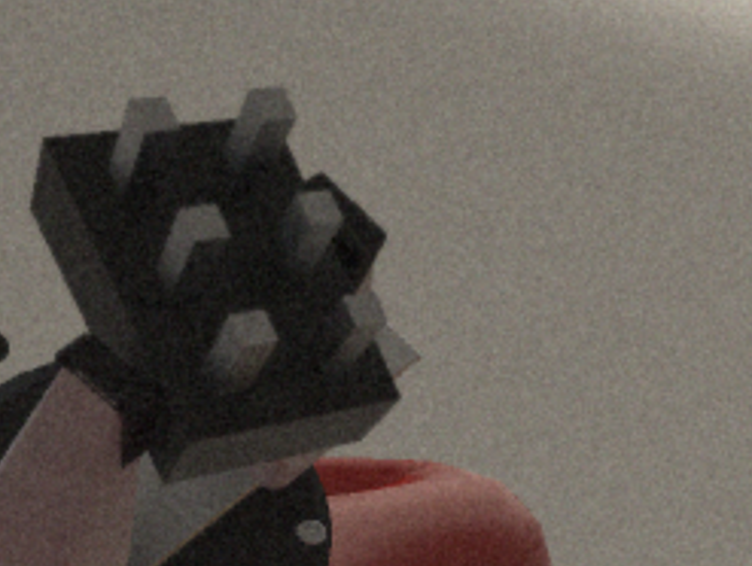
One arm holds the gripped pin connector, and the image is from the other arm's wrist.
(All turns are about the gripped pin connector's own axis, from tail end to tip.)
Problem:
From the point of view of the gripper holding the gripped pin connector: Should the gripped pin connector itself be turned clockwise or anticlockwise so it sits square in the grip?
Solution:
Clockwise
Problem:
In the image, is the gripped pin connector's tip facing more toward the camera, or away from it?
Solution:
Toward
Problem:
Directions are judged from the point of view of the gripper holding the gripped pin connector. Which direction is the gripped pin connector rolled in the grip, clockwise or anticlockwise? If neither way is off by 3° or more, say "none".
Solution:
Anticlockwise
